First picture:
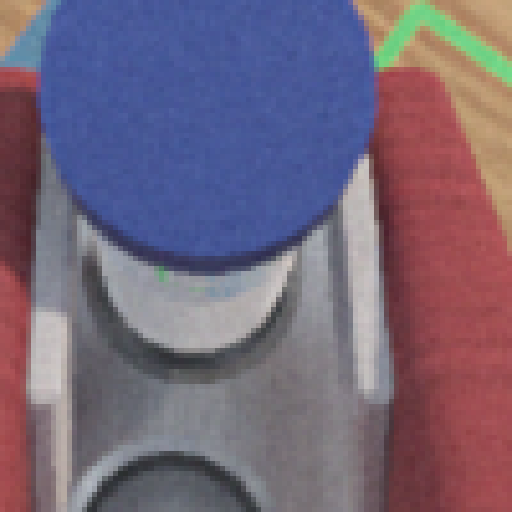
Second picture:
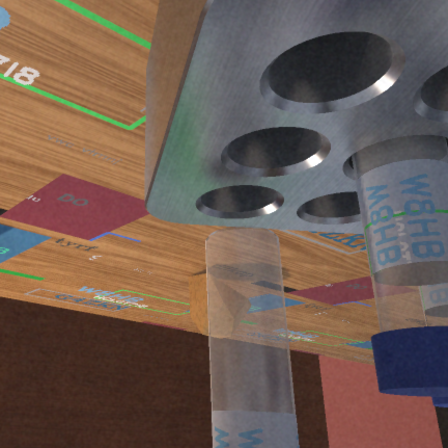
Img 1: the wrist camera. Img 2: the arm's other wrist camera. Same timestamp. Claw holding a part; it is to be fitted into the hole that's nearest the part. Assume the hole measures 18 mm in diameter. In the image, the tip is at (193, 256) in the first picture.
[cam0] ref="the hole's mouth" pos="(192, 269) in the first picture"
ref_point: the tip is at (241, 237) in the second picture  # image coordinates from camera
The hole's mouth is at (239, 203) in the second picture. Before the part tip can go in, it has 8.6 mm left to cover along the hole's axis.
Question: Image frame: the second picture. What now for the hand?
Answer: It's lined up and straight, so slide it straight in.
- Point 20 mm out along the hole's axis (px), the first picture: (195, 239)
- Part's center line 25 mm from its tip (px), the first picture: (197, 215)
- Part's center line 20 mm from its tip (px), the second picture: (246, 323)
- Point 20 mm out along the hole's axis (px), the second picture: (244, 285)
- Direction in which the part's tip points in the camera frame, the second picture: [0.05, -0.92, 0.40]
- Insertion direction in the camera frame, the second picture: [0.05, -0.92, 0.40]
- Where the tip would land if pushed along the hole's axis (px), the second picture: (239, 203)
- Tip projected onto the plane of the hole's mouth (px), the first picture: (192, 268)
